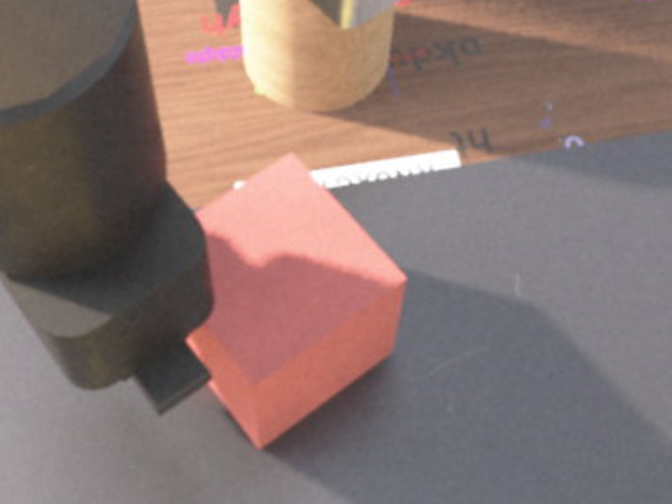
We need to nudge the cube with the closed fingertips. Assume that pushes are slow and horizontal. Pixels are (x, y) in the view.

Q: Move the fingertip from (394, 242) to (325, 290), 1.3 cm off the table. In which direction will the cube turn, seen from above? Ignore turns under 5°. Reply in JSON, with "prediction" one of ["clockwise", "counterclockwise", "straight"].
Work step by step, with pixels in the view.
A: In the view, it goes mostly left.
The center of mass is at (275, 302). Projected to the push's height, it's at (276, 322).
The push's line passes through the center of mass.
Pushing left, through the center of mass, slides it with almost no turn.
Answer: {"prediction": "straight"}
